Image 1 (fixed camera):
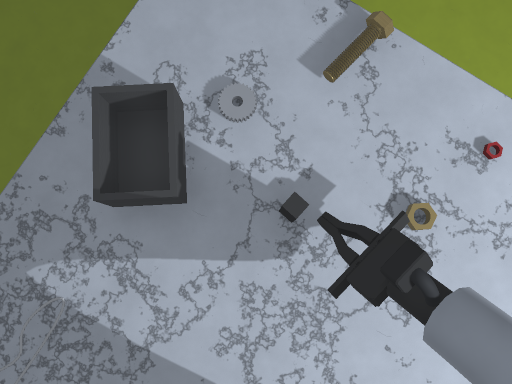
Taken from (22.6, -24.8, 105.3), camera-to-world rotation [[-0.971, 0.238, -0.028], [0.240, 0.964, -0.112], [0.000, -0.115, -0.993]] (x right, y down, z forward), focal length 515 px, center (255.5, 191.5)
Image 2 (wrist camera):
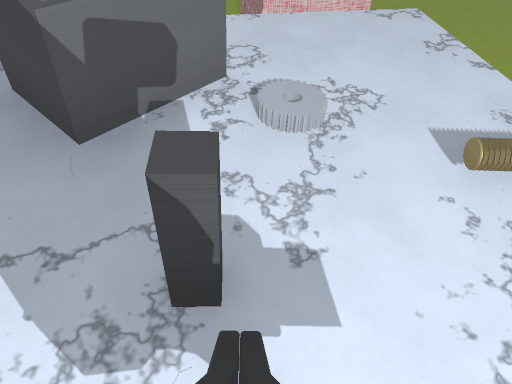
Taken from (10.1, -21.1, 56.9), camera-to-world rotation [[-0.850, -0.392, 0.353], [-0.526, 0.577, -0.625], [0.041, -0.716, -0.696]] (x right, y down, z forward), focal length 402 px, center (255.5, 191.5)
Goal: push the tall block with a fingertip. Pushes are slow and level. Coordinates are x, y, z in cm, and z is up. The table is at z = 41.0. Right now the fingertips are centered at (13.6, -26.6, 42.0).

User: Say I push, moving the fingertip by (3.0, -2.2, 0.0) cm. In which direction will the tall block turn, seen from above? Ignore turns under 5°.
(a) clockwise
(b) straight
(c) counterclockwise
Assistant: c

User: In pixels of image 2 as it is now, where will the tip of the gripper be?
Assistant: (209, 276)
